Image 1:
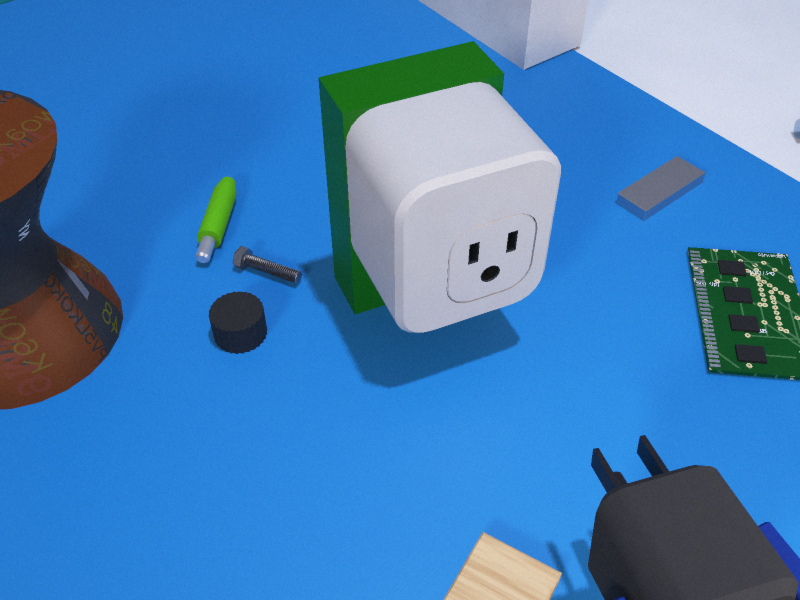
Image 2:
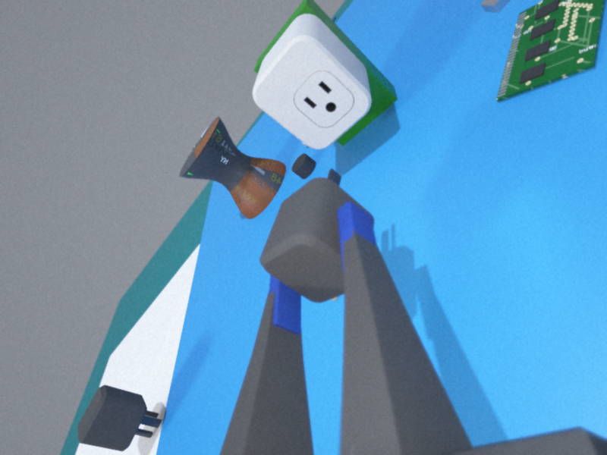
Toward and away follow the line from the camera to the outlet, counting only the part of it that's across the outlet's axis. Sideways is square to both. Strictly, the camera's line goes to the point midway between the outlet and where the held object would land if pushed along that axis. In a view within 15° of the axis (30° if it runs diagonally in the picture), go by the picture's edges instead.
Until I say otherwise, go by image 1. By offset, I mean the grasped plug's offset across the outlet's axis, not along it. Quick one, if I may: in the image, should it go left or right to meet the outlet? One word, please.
right
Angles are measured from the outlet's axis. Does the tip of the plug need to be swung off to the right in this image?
No.
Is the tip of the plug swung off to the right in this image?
Yes.
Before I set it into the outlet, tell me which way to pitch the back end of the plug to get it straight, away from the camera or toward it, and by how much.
Away from the camera by 9°
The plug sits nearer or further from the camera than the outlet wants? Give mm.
Further, 7.4 mm.
